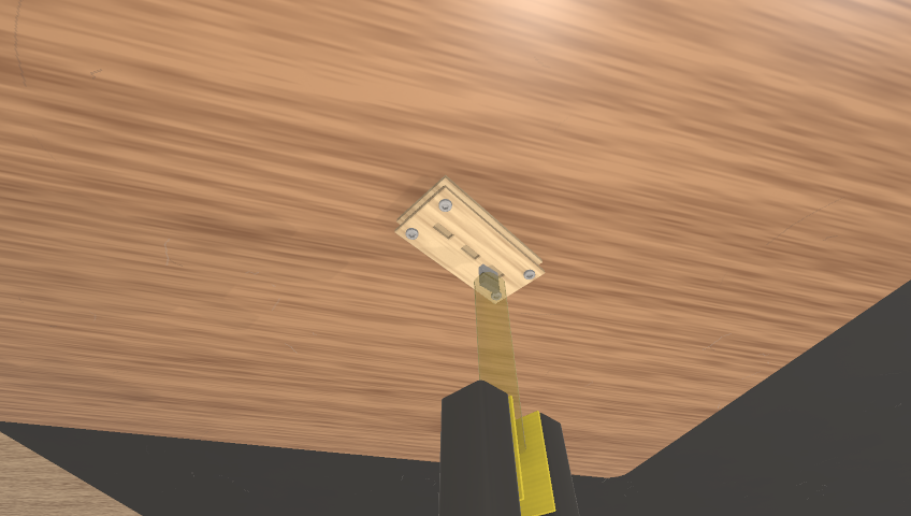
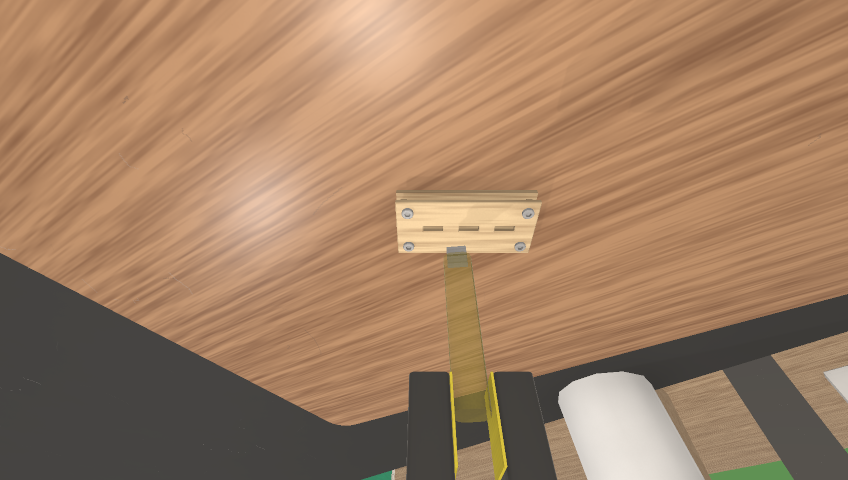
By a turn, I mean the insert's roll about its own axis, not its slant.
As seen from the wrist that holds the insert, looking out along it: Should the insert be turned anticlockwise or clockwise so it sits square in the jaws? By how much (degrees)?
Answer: 6° clockwise

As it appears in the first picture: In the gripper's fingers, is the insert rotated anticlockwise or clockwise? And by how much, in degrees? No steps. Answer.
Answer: 6° anticlockwise

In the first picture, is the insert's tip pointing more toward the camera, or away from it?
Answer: away

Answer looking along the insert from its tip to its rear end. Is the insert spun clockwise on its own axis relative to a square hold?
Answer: yes
